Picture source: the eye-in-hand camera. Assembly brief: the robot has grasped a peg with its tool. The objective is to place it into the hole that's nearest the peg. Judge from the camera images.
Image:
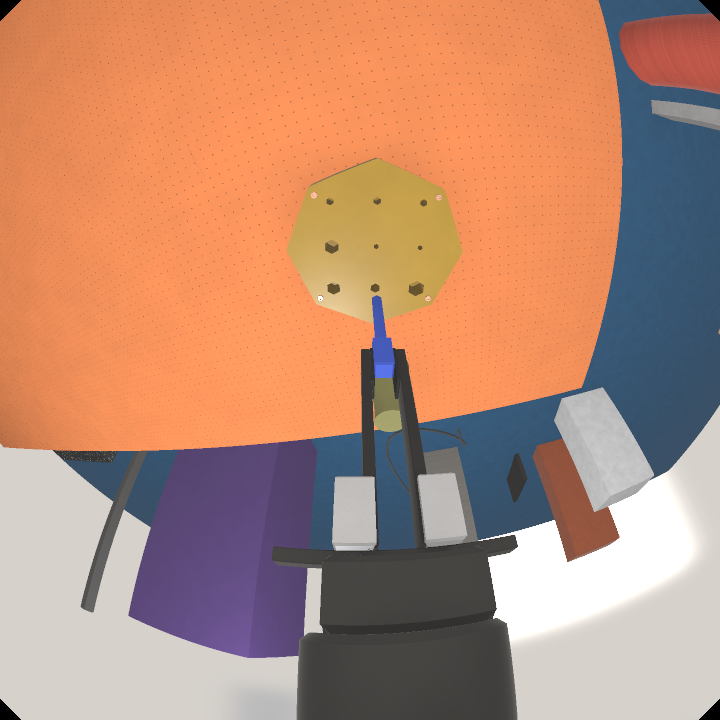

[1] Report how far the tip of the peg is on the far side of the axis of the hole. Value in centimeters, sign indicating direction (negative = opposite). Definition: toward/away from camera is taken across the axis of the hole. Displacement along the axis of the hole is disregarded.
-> 0.00
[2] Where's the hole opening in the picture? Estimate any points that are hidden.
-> (375, 288)
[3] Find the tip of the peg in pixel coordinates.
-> (376, 299)
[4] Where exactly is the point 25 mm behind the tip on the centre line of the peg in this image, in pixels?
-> (378, 316)
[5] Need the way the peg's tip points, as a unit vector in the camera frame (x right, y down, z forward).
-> [-0.01, -0.64, 0.77]
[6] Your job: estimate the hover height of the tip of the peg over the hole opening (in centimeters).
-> 2.15
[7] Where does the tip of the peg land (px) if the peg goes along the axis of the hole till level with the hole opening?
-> (375, 288)
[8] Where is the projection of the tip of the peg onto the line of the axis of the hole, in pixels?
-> (376, 299)
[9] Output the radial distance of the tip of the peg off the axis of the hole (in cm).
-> 0.01
